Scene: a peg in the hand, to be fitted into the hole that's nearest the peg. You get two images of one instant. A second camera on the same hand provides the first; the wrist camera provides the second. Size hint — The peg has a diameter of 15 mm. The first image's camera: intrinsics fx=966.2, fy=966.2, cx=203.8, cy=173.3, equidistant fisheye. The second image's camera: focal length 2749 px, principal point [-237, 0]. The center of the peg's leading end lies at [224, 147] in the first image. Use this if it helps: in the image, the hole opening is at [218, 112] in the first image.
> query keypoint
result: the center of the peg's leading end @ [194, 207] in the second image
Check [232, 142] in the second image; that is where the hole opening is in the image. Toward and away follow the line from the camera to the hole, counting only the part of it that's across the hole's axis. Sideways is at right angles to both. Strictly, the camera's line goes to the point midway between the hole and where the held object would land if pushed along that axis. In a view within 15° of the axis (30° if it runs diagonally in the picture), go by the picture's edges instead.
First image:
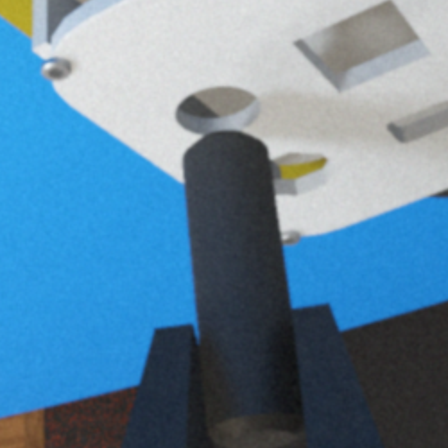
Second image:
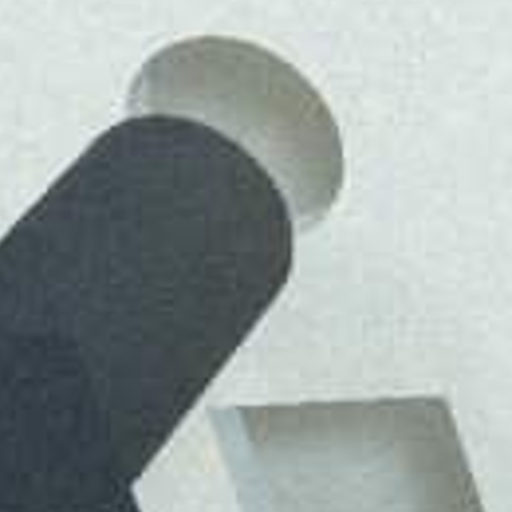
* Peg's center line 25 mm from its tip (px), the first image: [240, 280]
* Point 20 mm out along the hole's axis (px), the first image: [230, 211]
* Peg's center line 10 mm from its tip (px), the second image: [128, 283]
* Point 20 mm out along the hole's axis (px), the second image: [103, 290]
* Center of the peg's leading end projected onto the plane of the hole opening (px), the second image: [242, 150]
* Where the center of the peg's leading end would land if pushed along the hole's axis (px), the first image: [219, 109]
